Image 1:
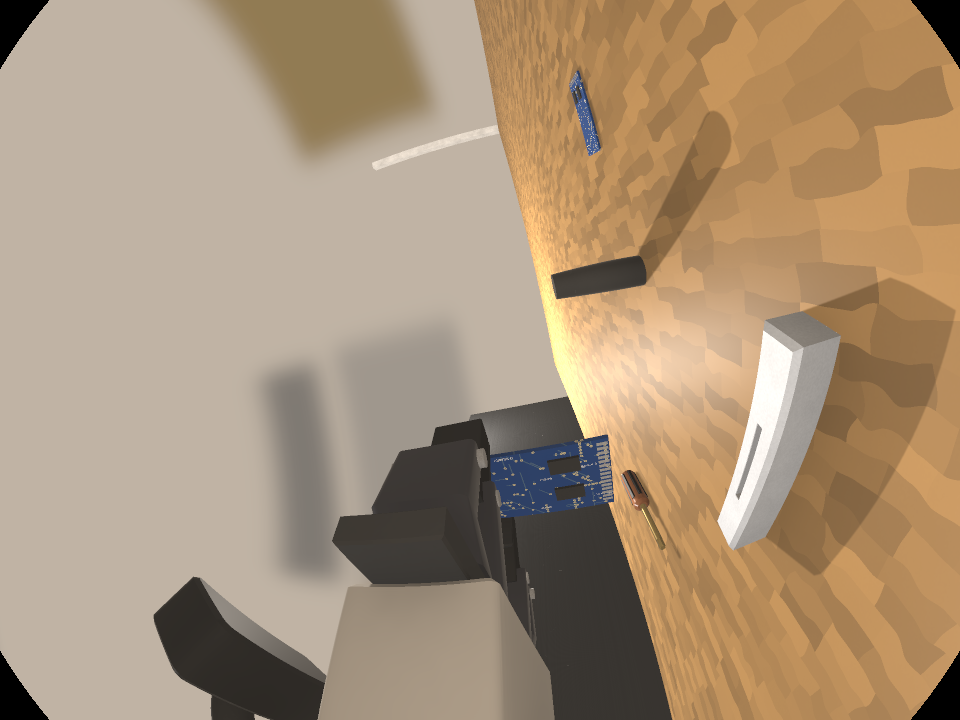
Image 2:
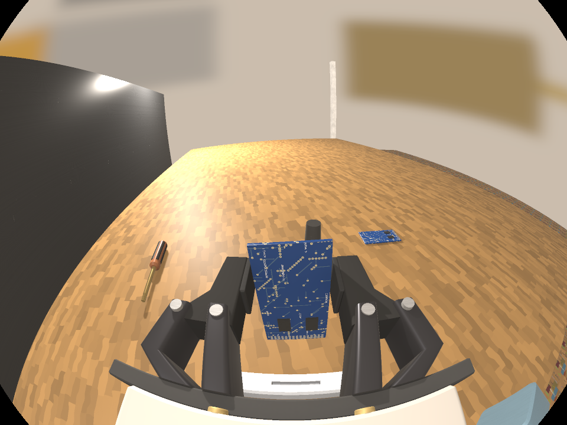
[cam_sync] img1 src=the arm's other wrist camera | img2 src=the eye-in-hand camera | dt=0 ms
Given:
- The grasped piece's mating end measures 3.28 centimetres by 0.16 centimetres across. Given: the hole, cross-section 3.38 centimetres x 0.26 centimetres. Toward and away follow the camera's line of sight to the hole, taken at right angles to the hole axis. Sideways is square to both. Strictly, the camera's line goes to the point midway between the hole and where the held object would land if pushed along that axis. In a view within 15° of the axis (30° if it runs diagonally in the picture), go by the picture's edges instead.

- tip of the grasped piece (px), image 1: (611,471)
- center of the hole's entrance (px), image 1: (748,465)
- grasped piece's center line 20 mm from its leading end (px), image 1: (553,481)
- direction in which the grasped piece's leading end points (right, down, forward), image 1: [0.95, -0.21, -0.25]
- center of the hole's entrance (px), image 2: (296,383)
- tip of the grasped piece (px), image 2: (296,338)
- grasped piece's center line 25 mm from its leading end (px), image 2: (294,311)
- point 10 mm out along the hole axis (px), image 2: (296,379)
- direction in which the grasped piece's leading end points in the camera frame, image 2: [0.08, 0.93, 0.37]
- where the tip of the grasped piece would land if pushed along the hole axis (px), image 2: (295,365)
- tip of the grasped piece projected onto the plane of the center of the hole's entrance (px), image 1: (728,438)

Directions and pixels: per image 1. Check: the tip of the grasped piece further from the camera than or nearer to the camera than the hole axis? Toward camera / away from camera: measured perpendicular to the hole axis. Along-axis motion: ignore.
further

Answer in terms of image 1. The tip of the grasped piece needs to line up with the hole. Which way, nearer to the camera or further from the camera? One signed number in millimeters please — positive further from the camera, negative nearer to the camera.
-9.6

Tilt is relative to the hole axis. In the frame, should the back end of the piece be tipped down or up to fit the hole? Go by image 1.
down

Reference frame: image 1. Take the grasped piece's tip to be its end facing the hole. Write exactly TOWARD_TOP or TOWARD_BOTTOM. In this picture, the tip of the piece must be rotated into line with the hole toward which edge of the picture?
TOWARD_TOP

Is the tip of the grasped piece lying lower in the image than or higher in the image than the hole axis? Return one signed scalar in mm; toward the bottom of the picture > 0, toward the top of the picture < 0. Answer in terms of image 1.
-11.0

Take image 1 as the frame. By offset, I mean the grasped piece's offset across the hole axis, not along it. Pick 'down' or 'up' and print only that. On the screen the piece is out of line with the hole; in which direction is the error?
up

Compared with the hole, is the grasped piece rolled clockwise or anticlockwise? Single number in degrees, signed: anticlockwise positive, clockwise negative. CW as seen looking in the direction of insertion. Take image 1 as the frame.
0

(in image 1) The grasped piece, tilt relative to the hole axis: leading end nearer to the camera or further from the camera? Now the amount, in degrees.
5 degrees nearer

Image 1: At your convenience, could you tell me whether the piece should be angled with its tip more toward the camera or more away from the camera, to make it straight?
Away
